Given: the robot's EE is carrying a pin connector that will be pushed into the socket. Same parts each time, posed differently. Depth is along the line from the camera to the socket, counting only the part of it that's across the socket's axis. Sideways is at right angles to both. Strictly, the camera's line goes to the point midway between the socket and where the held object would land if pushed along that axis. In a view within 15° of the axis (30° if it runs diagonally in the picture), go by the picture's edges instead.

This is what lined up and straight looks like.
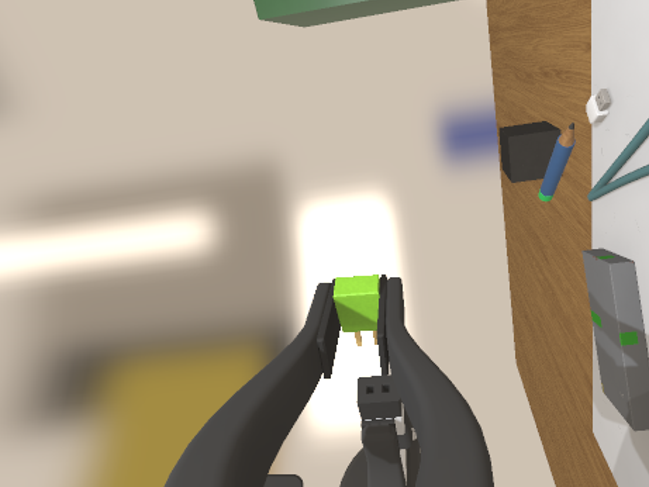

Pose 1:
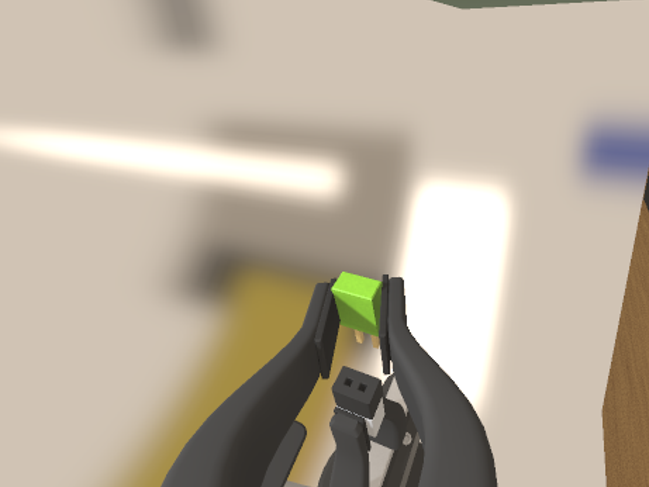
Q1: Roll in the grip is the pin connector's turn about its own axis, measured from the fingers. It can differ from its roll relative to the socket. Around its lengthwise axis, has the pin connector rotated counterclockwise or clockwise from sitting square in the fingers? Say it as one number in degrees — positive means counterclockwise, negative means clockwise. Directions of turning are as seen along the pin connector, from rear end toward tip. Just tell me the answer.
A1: -23
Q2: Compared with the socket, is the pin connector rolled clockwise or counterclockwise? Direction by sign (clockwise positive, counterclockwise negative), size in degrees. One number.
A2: 0
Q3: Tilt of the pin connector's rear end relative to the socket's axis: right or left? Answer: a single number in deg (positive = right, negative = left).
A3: -1
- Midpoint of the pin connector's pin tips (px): [368, 343]
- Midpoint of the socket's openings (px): [355, 384]
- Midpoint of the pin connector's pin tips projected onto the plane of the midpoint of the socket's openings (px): [375, 385]

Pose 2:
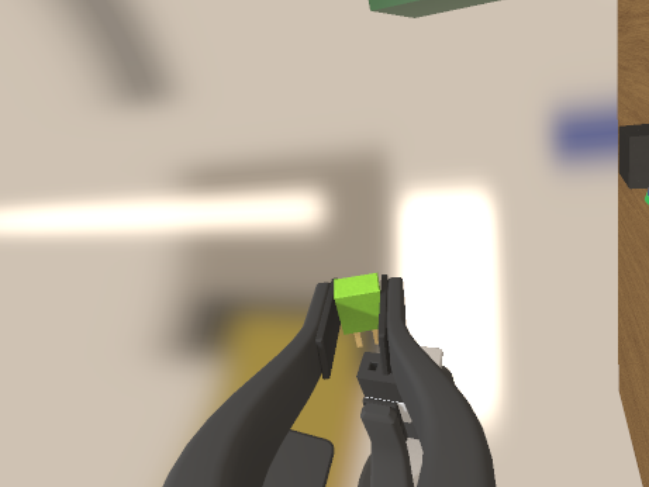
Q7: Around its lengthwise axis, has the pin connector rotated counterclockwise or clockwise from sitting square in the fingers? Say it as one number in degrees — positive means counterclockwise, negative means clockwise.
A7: 7
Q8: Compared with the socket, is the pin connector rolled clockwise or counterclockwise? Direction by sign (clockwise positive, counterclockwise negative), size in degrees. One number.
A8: -21
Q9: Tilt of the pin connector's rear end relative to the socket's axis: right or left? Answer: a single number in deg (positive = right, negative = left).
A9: 4
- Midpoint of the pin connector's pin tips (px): [368, 343]
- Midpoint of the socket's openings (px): [381, 367]
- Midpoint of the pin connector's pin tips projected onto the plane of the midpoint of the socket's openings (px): [376, 366]

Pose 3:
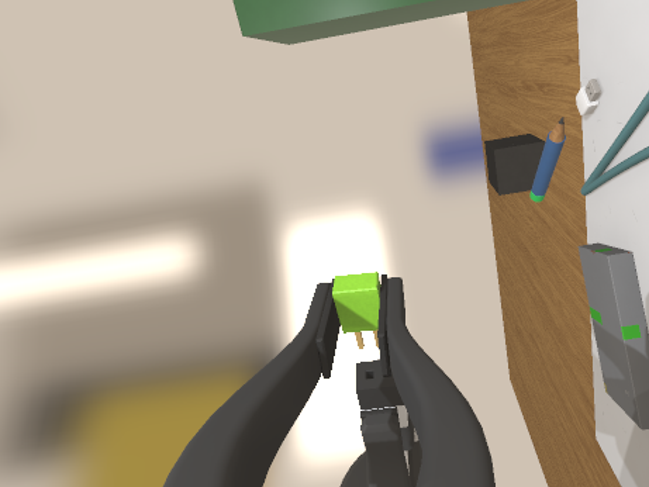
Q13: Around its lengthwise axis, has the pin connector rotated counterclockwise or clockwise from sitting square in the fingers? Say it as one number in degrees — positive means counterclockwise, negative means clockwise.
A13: 0
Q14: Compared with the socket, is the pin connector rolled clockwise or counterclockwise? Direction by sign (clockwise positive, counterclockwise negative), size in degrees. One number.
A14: 3
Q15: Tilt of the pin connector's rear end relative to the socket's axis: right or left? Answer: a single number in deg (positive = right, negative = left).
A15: -1
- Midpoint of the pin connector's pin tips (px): [370, 346]
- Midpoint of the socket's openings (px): [378, 373]
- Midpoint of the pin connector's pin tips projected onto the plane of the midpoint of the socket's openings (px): [374, 367]

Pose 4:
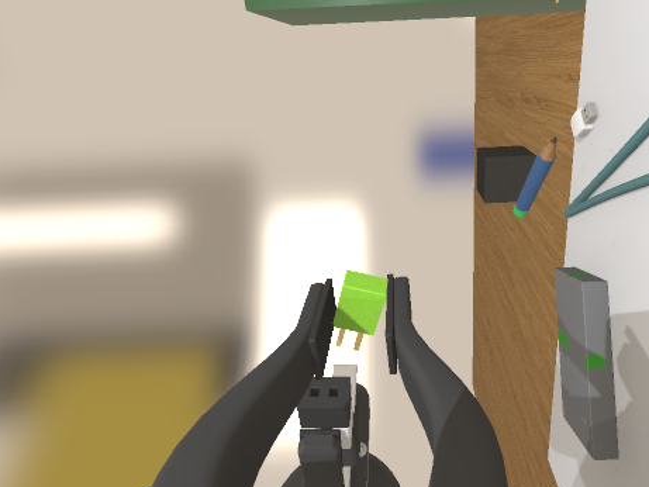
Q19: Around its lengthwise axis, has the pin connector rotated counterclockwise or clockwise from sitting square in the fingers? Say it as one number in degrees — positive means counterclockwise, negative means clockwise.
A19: -4
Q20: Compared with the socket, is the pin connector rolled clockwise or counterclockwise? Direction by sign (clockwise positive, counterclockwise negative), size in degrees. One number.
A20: 5
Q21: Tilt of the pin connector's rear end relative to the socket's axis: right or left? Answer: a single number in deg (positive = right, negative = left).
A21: 13
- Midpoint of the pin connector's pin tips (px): [347, 346]
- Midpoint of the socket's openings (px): [324, 391]
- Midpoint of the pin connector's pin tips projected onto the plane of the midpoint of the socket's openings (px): [348, 361]

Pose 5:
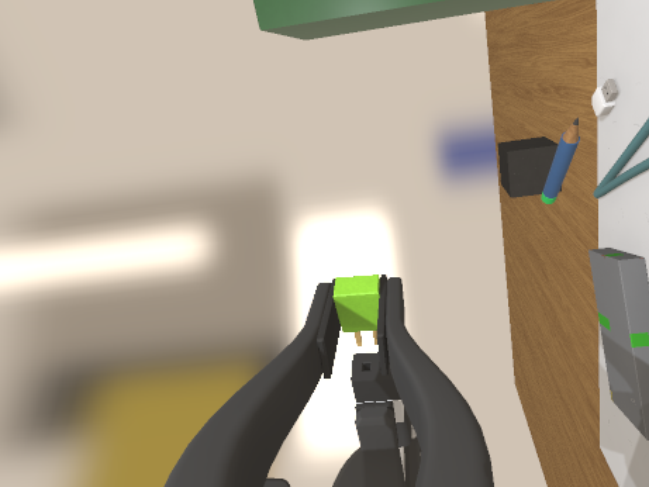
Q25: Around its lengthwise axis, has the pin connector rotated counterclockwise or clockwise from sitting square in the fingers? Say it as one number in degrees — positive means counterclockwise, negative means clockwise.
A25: 0
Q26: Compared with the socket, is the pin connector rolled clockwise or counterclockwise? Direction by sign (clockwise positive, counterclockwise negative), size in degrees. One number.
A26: 0
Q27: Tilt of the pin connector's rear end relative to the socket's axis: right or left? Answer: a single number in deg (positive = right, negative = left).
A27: -1
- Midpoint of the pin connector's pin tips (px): [368, 343]
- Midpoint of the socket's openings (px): [375, 365]
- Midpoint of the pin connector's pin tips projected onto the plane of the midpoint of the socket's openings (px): [370, 355]

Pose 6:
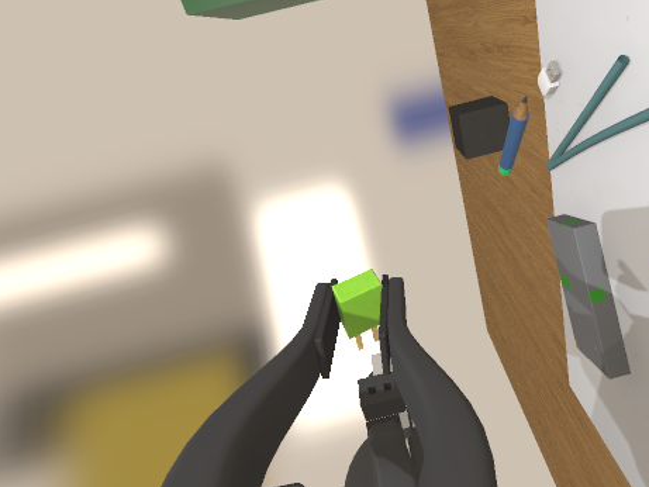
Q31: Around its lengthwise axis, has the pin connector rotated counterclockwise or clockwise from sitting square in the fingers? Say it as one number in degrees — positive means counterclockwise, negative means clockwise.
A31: 26
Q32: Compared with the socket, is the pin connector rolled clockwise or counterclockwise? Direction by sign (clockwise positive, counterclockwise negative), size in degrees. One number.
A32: -17
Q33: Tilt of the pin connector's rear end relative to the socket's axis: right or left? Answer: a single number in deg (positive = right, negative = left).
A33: 2
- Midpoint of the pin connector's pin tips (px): [368, 343]
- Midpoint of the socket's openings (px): [379, 387]
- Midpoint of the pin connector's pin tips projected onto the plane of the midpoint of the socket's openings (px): [379, 381]
